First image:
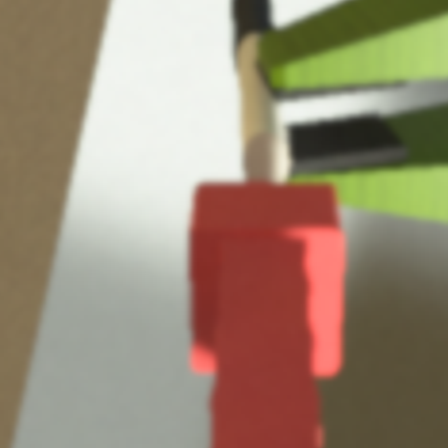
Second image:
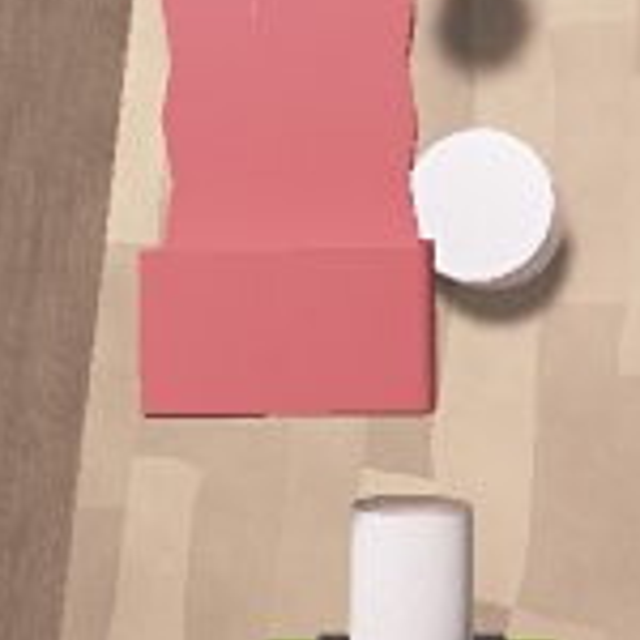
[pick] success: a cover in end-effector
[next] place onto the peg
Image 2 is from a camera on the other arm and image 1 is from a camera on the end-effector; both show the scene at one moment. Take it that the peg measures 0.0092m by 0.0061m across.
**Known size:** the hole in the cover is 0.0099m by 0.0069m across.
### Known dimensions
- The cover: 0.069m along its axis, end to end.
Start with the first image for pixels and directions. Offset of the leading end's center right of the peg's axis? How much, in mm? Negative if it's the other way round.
-0.9
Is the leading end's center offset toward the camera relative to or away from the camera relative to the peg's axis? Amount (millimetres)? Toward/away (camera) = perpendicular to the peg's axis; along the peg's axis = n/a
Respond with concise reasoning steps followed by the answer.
The first image: leading end at (264, 250), peg at (264, 163)
The second image: leading end at (300, 396), peg at (412, 505)
Let g be the gap along the axis, d the offset away from the first image's camera, and s the offset to the right in the first image
s ≈ -0.9 mm
In the first image it looks 11.2 mm out along the axis: 0.45 g + 0.89 d + 0.01 s = 11.2
In the second image it looks 7.8 mm out along the axis: 0.96 g - 0.01 d - 0.28 s = 7.8
Solving: g = 8.0 mm, d = 8.6 mm
=> away, 8.6 mm
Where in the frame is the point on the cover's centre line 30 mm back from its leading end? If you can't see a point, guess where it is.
(264, 410)
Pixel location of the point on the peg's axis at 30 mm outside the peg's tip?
(275, 289)
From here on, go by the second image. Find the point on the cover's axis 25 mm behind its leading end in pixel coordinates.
(295, 67)
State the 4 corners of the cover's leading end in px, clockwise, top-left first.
(135, 419), (189, 380), (437, 378), (437, 416)
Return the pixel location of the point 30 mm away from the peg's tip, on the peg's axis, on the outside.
(416, 106)
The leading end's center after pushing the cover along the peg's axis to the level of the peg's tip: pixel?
(299, 501)
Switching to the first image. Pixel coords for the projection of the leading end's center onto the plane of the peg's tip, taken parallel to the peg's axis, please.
(262, 219)
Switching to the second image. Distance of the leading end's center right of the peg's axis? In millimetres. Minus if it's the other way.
-8.5
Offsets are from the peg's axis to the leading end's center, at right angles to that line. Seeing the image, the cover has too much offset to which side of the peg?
The left
